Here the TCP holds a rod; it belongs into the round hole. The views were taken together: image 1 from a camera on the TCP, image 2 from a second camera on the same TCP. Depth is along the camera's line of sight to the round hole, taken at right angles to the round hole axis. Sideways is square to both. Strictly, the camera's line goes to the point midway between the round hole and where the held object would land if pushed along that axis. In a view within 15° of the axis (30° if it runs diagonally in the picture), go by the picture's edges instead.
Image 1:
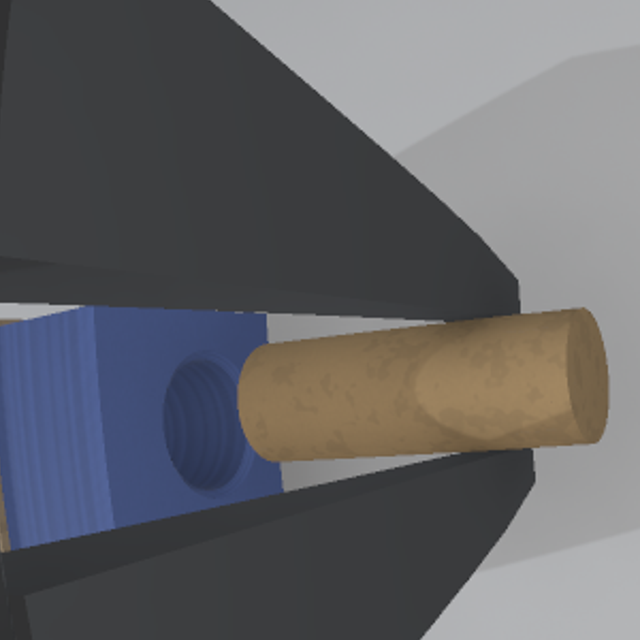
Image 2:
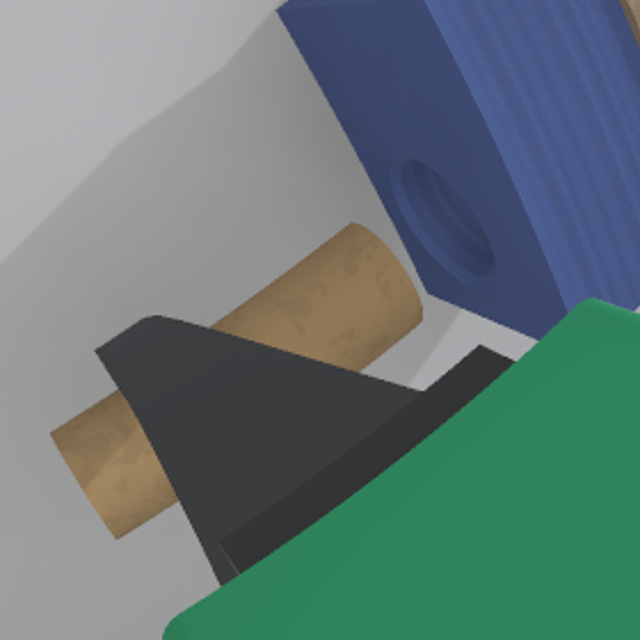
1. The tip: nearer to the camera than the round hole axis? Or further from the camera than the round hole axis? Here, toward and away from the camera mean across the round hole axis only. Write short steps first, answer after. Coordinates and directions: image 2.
Image 2: tip at [383, 274], round hole at [441, 223]
Image 1: tip at [274, 402], round hole at [212, 424]
Let g be the gap along the axis, d the offset away from image 2's camera, and s the offset downward in image 2
s ≈ 0.3 mm
In image 2 it looks 13.0 mm out along the axis: 0.93 g + 0.37 d = 13.0
In image 1 it looks -2.8 mm across the axis (down is positive): -0.49 d - 0.87 s = -2.8
Solving: g = 11.9 mm, d = 5.2 mm
=> Further
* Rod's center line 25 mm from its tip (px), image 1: [388, 392]
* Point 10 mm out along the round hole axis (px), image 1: [252, 420]
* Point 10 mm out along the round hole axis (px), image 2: [398, 260]
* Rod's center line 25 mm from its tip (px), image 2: [268, 362]
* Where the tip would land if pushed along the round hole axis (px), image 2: [433, 232]
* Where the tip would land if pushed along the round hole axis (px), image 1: [226, 407]
